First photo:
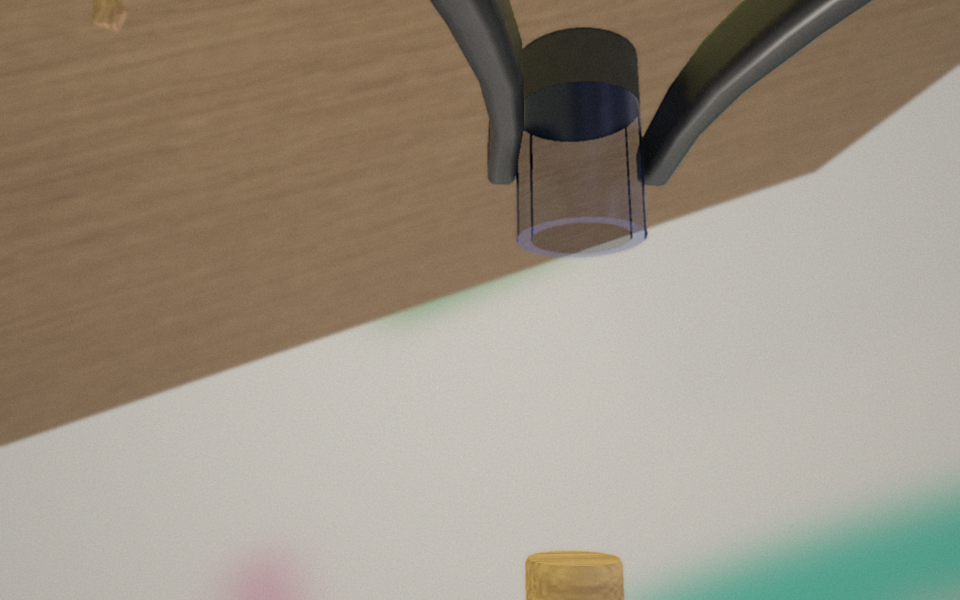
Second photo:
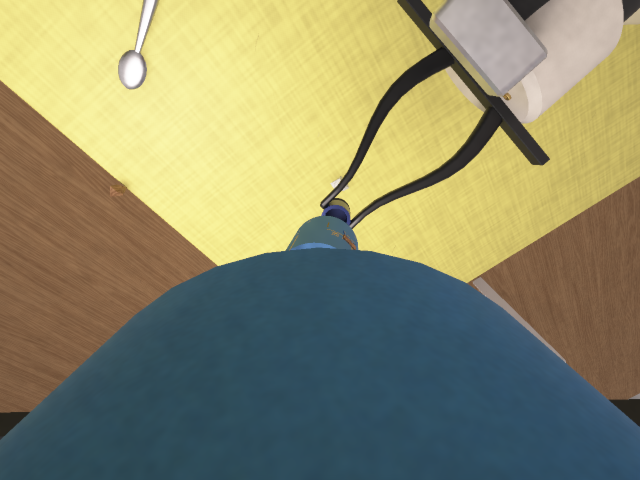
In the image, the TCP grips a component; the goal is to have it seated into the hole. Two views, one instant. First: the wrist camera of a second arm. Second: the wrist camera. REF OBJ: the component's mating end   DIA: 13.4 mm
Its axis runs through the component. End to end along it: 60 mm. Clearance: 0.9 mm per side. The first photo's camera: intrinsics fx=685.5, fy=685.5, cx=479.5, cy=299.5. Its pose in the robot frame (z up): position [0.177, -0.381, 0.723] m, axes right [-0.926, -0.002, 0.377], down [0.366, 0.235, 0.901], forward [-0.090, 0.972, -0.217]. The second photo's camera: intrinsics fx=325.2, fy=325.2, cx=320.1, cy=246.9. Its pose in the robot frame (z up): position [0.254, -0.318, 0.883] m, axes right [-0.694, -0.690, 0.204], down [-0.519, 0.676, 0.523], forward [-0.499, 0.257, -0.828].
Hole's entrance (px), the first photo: (581, 239)
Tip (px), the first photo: (573, 557)
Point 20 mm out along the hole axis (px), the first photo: (585, 370)
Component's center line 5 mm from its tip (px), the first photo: (574, 596)
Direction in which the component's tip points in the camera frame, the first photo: [0.00, -0.98, 0.20]
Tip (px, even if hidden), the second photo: (328, 235)
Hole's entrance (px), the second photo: (335, 219)
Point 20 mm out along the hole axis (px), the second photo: (334, 226)
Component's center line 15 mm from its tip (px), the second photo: (326, 244)
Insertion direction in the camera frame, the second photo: [0.08, -0.29, 0.95]
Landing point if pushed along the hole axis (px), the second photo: (332, 217)
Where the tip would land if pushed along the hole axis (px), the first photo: (564, 239)
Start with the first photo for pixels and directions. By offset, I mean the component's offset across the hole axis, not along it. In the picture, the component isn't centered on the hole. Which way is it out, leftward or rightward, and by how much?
Leftward, 2.6 mm
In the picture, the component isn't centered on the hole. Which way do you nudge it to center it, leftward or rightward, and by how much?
Rightward, 2.6 mm
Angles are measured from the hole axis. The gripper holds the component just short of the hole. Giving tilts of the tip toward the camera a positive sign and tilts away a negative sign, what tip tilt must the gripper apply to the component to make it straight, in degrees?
-2°
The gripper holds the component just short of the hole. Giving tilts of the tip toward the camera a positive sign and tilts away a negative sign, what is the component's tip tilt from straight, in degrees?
+2°
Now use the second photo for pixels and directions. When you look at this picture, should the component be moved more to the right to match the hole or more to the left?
right
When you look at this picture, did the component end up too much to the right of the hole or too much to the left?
left
